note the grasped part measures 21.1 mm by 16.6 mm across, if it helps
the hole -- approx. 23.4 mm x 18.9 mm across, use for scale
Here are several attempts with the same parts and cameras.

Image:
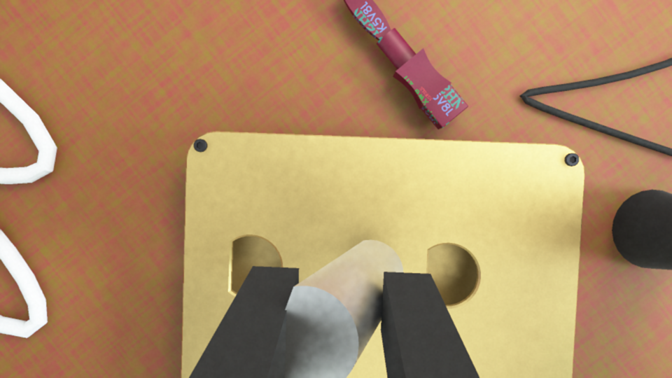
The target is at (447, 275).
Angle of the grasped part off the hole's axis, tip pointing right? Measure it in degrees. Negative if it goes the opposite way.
14

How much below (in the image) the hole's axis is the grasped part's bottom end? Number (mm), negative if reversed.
-6.3

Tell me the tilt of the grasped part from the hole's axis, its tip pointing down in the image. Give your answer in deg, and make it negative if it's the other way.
0

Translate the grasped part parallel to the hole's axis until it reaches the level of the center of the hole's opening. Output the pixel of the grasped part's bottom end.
(367, 258)

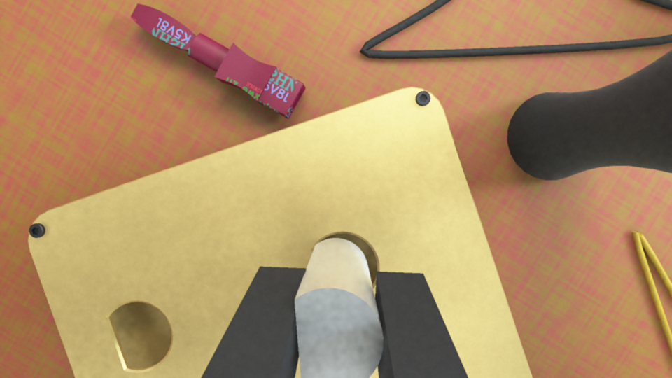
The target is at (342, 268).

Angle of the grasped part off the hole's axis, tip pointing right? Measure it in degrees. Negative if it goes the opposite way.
0

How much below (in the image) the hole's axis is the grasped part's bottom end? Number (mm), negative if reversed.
-0.1

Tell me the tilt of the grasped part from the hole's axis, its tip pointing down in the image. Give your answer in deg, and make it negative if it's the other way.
-1

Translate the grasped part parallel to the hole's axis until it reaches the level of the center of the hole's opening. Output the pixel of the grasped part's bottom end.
(335, 268)

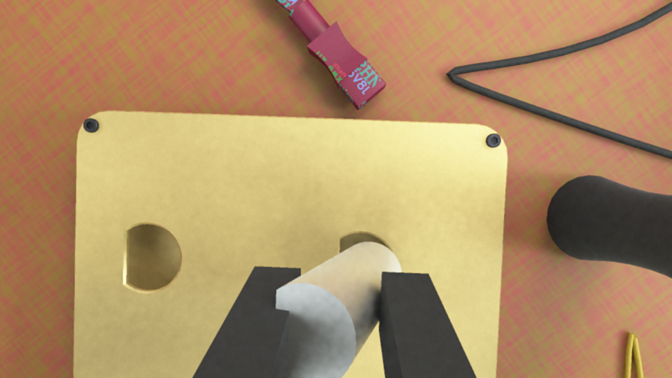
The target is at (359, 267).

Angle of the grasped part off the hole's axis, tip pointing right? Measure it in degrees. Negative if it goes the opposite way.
14

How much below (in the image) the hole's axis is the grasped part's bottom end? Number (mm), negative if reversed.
0.5

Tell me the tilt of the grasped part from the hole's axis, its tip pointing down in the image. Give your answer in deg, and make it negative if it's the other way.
1

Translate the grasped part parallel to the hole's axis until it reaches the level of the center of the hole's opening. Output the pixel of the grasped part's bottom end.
(368, 268)

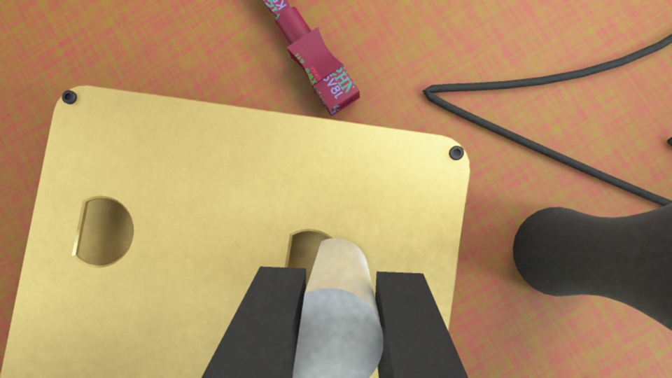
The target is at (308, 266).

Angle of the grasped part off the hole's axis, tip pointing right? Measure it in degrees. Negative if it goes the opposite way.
-3

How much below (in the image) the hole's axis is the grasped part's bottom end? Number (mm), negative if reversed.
1.0

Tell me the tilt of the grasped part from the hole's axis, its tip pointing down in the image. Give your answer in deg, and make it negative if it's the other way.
-7

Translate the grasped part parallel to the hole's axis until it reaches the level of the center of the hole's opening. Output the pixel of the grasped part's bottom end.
(336, 269)

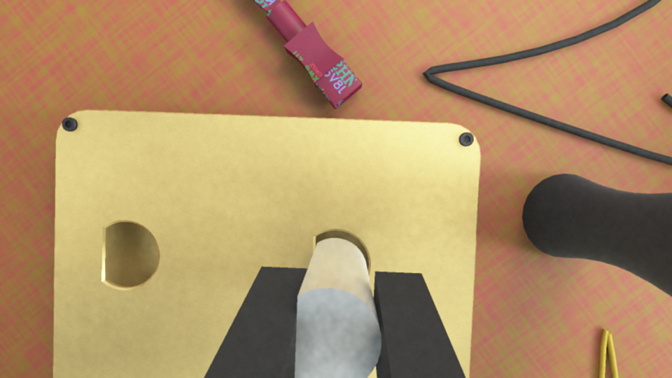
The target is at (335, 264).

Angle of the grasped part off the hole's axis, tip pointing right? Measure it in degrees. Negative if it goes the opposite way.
0

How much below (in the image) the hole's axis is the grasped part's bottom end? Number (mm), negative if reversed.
0.0

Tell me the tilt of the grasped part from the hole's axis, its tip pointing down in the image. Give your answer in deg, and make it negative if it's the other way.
0

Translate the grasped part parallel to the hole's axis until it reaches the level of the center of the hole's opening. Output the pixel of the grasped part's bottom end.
(335, 264)

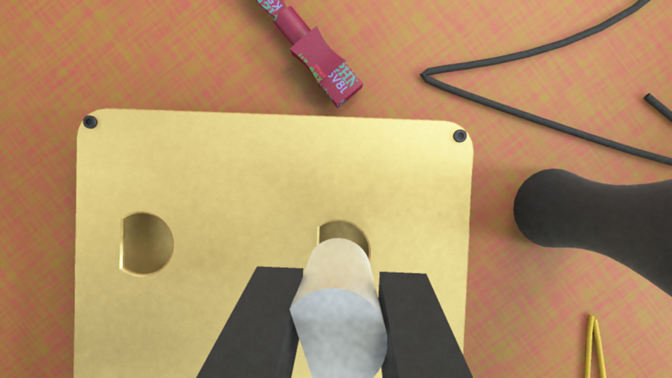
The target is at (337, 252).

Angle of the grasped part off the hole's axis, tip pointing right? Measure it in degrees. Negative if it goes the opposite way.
0

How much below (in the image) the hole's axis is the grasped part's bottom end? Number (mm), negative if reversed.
1.9

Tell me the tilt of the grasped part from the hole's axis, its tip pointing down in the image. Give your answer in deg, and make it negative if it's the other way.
0

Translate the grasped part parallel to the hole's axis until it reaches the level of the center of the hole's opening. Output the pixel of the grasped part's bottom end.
(338, 257)

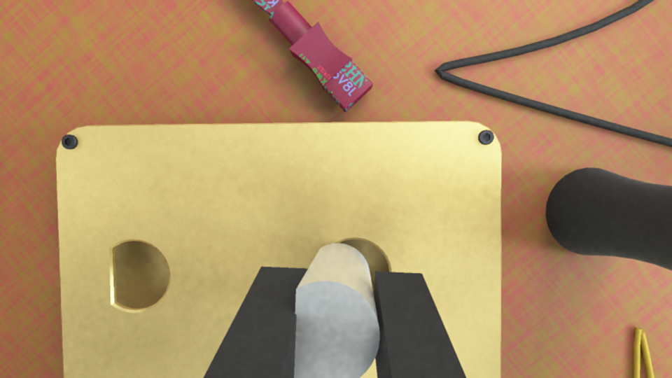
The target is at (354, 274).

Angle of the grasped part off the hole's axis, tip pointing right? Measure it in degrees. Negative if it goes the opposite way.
1

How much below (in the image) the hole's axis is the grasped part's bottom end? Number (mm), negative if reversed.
-0.2

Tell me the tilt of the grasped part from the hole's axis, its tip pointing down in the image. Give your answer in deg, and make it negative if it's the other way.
3

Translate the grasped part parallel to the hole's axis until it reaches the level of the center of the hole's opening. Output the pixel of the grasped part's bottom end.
(337, 274)

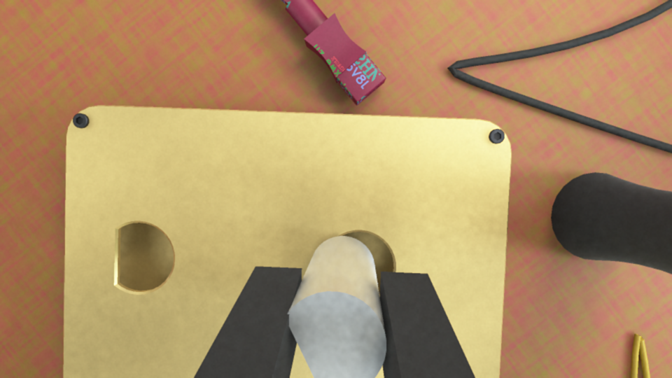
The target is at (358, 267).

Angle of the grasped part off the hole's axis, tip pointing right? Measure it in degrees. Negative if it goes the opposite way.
1

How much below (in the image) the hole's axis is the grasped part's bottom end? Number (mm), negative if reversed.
-0.1

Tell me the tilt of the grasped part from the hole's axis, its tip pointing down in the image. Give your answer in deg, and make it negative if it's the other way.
-1

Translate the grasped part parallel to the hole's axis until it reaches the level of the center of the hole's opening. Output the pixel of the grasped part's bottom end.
(342, 266)
